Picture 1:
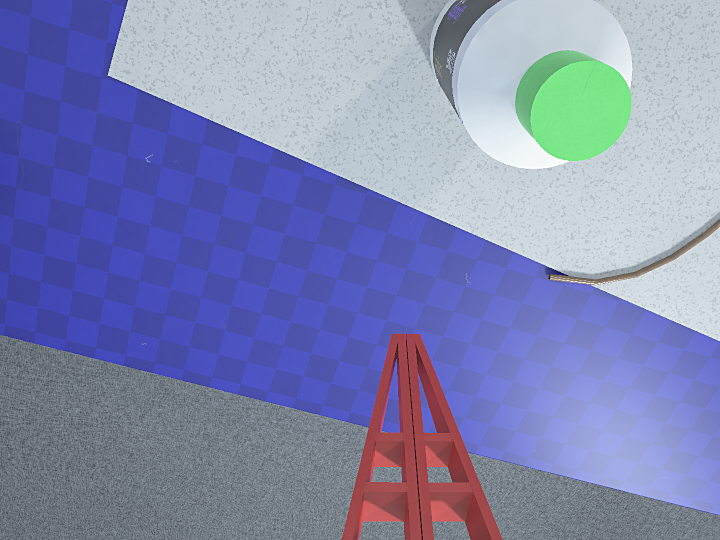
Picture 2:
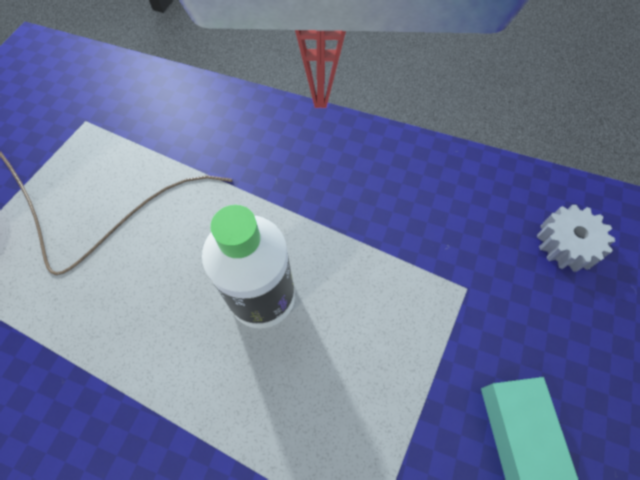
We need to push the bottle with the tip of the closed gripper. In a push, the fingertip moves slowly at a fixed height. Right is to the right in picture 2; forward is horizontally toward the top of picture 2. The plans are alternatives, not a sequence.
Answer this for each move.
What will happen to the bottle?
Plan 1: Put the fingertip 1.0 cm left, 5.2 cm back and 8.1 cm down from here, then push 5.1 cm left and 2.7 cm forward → It starts to tip over.
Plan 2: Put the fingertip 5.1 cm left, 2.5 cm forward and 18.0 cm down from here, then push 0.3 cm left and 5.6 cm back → It slides along, and stays upright.
